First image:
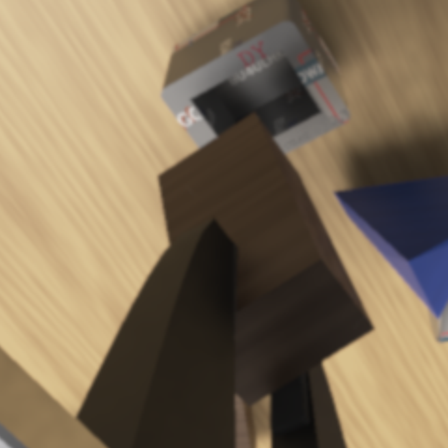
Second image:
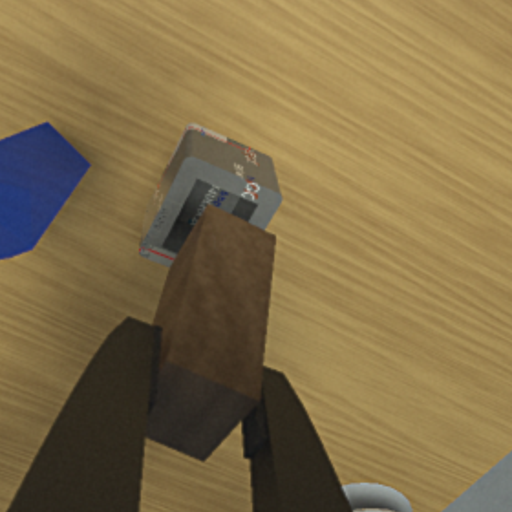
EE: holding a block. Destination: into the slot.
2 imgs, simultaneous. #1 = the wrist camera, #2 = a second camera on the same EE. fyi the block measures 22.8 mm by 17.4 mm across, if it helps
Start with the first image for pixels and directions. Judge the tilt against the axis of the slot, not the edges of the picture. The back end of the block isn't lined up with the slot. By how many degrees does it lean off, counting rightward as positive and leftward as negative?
+12°
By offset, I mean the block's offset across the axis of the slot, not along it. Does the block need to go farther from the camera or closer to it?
Closer to the camera, by 3.8 mm.
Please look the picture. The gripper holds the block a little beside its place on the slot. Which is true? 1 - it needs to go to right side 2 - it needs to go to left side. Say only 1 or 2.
1
